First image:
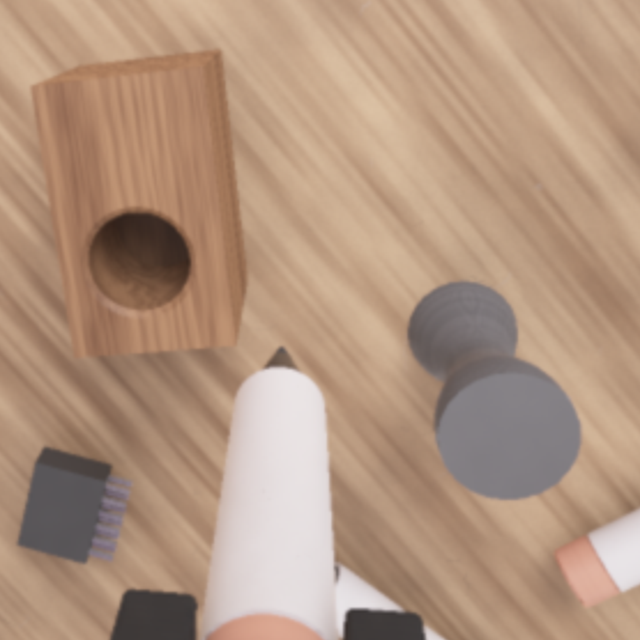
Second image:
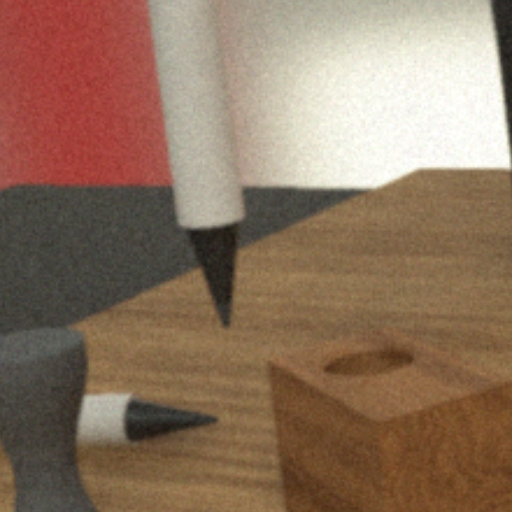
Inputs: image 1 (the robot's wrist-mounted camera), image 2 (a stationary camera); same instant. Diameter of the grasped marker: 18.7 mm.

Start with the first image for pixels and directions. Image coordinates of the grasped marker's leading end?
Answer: x=282, y=350

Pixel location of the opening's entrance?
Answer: x=138, y=263

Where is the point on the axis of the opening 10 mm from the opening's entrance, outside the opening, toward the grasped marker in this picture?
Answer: x=131, y=275

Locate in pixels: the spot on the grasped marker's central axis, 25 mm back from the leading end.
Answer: x=280, y=394

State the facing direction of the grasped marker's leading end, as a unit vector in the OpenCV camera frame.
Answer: [0.11, -0.24, 0.96]

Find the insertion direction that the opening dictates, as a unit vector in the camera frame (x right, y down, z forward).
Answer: [0.11, -0.24, 0.96]

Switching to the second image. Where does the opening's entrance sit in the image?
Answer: x=368, y=359

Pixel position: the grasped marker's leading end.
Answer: x=226, y=327

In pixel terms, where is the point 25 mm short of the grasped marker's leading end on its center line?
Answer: x=215, y=244

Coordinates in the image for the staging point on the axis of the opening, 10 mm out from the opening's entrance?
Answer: x=364, y=326

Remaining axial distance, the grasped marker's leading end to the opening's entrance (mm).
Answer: 13.6 mm

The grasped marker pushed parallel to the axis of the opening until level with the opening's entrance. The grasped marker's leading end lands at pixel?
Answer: x=232, y=371

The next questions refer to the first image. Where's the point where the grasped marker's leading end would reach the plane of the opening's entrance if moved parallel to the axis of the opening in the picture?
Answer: x=283, y=329

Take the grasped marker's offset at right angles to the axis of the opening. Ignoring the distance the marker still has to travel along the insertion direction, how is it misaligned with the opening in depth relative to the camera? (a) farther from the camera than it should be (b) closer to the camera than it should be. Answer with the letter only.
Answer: a

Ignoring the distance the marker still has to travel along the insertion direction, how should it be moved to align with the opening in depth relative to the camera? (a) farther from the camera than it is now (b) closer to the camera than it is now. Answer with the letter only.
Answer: b

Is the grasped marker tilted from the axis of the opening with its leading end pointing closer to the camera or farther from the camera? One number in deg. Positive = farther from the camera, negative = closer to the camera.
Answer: 0

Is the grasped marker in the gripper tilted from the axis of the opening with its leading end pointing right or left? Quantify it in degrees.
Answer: 0°

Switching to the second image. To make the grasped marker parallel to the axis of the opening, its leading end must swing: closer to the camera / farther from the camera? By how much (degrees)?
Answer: 0°

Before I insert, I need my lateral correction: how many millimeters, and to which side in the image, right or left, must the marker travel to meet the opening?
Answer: 39.8 mm, right

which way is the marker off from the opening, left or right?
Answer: left
